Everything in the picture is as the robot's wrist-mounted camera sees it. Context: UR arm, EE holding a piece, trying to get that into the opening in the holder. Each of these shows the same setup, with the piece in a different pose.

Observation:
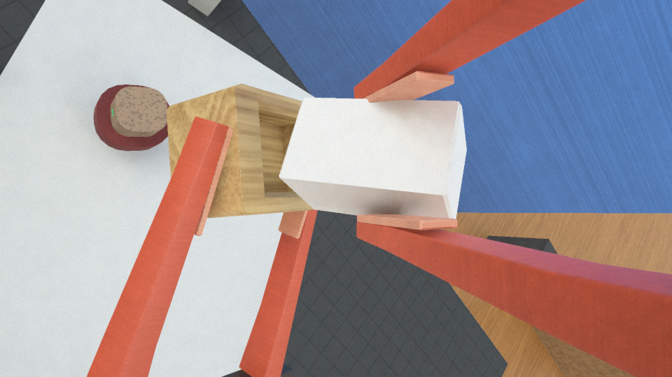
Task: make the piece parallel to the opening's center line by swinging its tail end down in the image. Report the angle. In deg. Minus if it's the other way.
-12.7
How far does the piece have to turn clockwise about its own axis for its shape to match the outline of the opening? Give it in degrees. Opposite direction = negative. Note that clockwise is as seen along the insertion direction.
-22.6
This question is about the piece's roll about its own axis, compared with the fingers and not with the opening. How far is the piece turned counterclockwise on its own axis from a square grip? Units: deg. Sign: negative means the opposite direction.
-22.2
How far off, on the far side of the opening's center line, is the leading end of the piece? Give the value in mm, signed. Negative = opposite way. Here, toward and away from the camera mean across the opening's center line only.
-10.4
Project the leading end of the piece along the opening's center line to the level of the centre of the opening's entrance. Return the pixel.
x=275, y=161
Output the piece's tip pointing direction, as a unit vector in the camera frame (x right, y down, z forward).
[-0.92, -0.10, 0.38]
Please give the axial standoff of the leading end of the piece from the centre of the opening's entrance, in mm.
14.0 mm

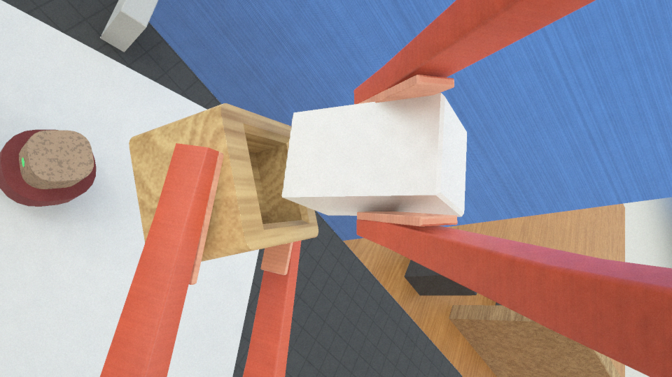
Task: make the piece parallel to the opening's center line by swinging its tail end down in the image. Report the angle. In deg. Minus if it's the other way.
-10.3
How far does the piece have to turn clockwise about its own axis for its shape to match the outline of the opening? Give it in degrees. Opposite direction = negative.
-14.4
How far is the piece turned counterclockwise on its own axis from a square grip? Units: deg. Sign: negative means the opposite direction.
-14.4
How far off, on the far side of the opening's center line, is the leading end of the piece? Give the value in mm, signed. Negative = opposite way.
+6.3
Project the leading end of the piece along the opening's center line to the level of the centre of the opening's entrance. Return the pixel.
x=286, y=173
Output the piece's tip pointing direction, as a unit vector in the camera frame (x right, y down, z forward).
[-0.87, 0.02, 0.49]
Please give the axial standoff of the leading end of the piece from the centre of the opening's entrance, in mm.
9.0 mm

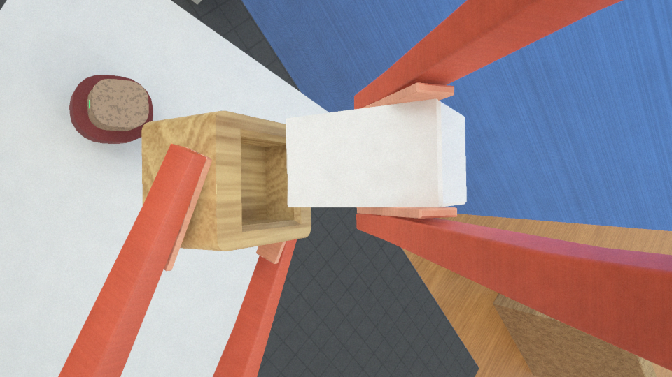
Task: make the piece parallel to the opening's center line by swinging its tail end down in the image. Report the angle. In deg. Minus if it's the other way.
0.0
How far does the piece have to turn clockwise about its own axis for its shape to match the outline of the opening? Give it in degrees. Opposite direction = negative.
0.0
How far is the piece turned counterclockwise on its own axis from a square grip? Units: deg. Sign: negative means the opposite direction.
0.0
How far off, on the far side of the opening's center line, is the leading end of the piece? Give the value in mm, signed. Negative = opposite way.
+3.0
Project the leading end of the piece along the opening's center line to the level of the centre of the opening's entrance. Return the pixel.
x=278, y=167
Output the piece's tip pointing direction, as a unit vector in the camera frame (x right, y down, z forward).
[-0.87, 0.02, 0.50]
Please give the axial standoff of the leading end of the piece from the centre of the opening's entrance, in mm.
13.7 mm
